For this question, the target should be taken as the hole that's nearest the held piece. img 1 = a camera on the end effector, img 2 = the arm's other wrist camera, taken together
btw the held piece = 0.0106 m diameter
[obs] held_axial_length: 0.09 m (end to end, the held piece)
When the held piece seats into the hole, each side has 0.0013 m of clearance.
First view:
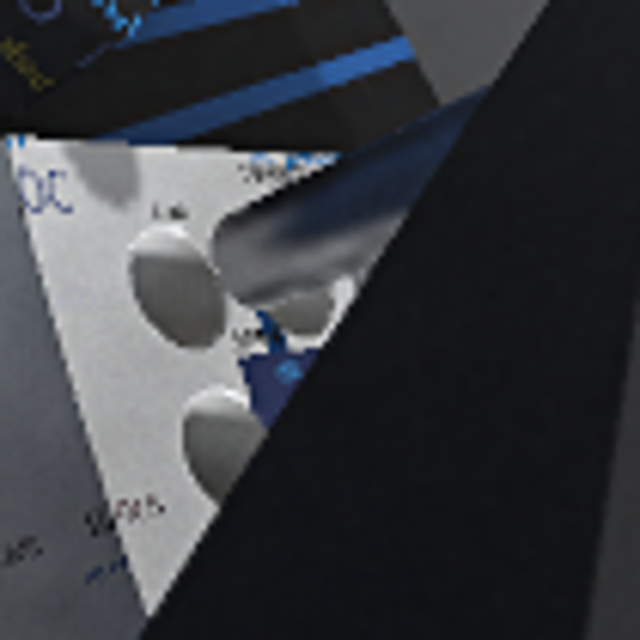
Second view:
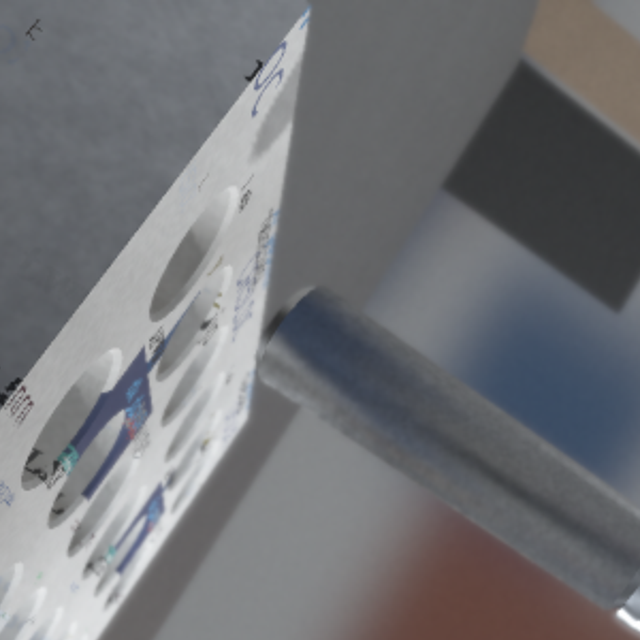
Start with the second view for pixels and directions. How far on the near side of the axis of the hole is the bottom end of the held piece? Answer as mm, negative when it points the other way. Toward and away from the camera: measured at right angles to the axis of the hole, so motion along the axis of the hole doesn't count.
-0.5
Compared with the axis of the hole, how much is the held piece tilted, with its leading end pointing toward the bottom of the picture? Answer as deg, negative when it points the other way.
-2.3
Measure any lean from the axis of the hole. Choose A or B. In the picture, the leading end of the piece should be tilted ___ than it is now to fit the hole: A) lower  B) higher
A
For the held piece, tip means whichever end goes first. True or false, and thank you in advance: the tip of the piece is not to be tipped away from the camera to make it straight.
True
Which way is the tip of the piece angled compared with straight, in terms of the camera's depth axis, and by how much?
Away from the camera, 8.1°
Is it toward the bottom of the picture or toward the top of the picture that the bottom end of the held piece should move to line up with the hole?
up
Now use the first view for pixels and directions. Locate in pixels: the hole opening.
[180, 286]
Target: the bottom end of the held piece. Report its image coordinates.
[245, 263]
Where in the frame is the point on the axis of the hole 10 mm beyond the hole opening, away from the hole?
[243, 252]
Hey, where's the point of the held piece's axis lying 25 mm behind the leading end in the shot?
[412, 186]
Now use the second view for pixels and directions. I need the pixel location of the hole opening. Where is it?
[194, 254]
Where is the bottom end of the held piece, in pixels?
[283, 326]
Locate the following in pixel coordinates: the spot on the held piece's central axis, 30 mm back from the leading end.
[555, 513]
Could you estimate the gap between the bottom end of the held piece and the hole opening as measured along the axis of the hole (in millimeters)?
9.0 mm
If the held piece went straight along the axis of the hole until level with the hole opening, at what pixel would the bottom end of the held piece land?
[189, 266]
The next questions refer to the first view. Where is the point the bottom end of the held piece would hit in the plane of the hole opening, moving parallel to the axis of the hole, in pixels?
[188, 294]
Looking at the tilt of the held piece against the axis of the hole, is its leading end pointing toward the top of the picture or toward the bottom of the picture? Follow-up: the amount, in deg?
up, 2.6 degrees
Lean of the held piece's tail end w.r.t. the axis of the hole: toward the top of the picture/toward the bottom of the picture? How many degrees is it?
down, 2.6 degrees
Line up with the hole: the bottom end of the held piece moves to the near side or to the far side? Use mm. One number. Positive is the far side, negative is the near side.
-0.5
